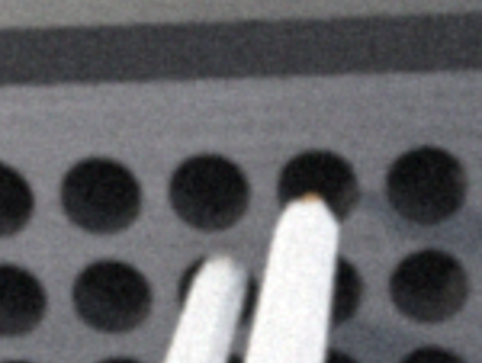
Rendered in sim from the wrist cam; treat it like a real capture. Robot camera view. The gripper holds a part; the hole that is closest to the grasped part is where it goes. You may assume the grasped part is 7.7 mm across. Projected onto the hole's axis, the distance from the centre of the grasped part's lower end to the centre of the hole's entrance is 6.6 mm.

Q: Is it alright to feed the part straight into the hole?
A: Yes. It's lined up and straight, so slide it straight in.
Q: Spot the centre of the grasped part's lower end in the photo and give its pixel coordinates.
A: (313, 196)
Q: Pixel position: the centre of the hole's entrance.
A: (317, 189)
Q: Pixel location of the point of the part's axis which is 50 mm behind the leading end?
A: (287, 344)
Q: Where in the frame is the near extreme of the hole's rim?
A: (324, 149)
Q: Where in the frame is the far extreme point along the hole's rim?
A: (310, 228)
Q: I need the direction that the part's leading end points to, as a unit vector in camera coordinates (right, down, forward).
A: [0.00, -0.33, 0.95]
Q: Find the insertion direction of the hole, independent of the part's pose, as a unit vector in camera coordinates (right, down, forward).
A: [0.00, -0.32, 0.95]
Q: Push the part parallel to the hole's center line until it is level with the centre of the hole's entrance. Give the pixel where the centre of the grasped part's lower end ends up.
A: (315, 181)
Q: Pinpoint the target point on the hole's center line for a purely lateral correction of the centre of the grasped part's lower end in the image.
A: (315, 203)
